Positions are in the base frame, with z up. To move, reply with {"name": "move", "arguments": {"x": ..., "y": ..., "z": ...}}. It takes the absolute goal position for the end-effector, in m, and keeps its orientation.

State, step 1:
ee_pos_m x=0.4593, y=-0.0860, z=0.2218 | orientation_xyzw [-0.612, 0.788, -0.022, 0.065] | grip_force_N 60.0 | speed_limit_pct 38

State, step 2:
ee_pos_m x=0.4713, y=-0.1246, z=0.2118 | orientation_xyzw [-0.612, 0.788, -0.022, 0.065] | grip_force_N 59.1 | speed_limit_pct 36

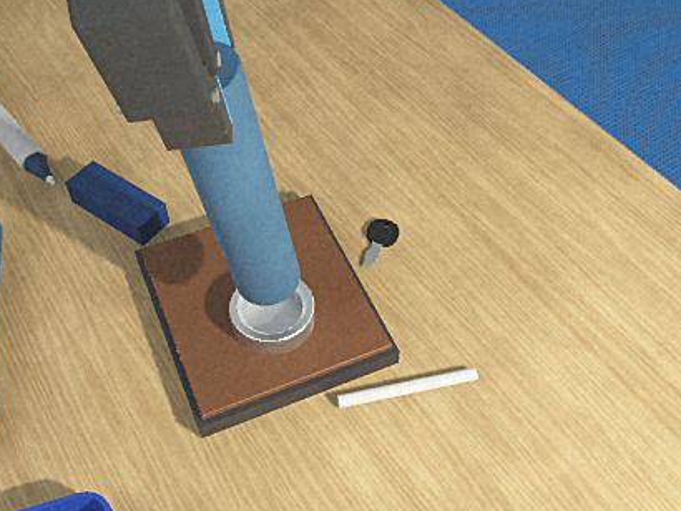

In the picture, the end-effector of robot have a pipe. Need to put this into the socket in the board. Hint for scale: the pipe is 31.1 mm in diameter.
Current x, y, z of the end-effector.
x=0.4713, y=-0.1246, z=0.2118

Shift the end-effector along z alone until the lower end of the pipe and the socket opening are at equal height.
{"name": "move", "arguments": {"x": 0.4713, "y": -0.1246, "z": 0.1824}}

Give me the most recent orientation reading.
[-0.612, 0.788, -0.022, 0.065]

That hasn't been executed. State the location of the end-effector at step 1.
x=0.4593, y=-0.0860, z=0.2218
